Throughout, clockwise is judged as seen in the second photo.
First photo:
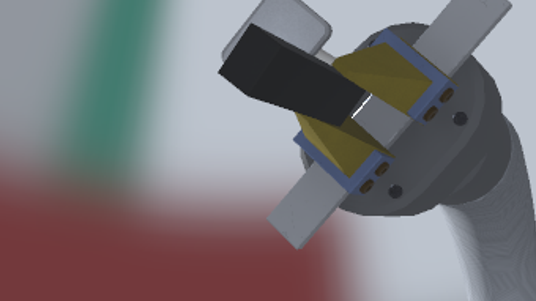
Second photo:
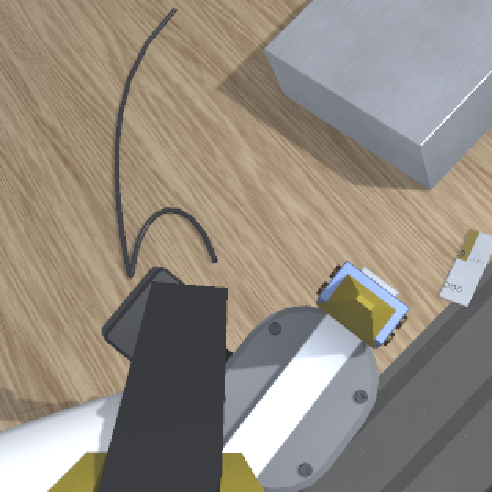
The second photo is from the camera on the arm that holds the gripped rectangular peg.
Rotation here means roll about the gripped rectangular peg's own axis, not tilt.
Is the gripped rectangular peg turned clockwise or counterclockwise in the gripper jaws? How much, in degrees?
5 deg clockwise

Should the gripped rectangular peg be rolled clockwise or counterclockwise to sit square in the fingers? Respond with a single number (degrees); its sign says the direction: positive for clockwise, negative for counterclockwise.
-5

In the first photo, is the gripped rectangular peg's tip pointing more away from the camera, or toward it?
toward

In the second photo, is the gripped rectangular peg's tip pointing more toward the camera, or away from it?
away
